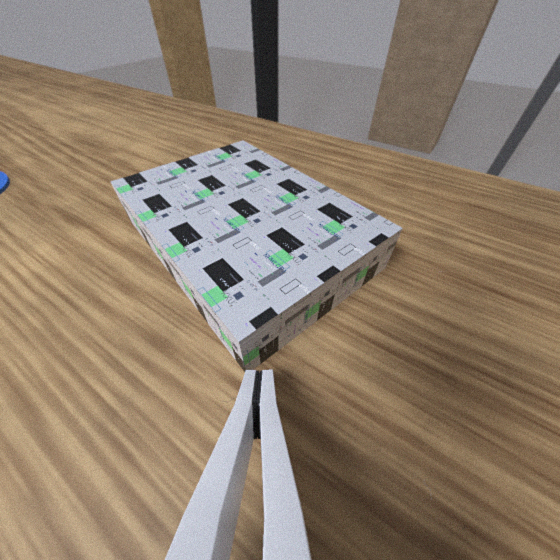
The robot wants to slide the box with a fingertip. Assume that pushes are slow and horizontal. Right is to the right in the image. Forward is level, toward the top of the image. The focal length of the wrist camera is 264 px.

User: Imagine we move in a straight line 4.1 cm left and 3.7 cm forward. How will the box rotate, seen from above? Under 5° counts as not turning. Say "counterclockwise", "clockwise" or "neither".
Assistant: clockwise

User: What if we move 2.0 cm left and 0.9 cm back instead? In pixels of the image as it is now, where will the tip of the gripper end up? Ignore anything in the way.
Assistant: (221, 404)

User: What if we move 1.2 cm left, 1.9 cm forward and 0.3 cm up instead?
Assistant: (241, 351)
